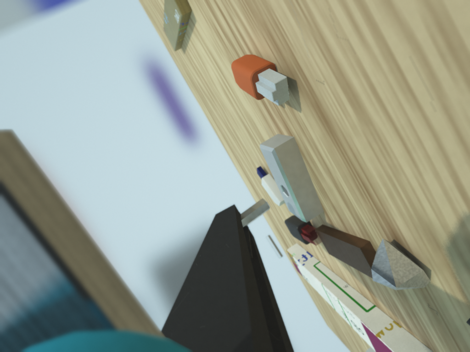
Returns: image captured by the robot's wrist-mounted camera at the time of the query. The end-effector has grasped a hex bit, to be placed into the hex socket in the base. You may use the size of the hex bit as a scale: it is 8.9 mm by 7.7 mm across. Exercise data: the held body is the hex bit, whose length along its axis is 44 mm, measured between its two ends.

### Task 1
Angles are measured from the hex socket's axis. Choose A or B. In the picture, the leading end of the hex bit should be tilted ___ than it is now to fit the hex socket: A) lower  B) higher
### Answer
A

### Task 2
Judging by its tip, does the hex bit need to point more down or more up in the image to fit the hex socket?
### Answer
down

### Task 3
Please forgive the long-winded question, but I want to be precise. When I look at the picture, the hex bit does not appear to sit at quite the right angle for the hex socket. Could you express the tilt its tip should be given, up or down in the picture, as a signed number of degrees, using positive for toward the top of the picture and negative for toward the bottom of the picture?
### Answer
-4°
